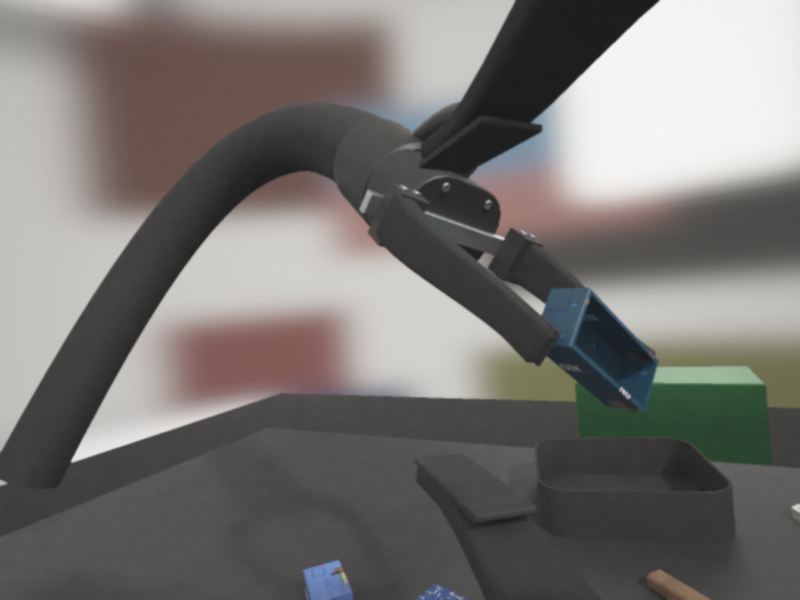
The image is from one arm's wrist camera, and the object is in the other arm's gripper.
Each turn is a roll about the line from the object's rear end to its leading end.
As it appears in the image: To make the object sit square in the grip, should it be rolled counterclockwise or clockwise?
counterclockwise
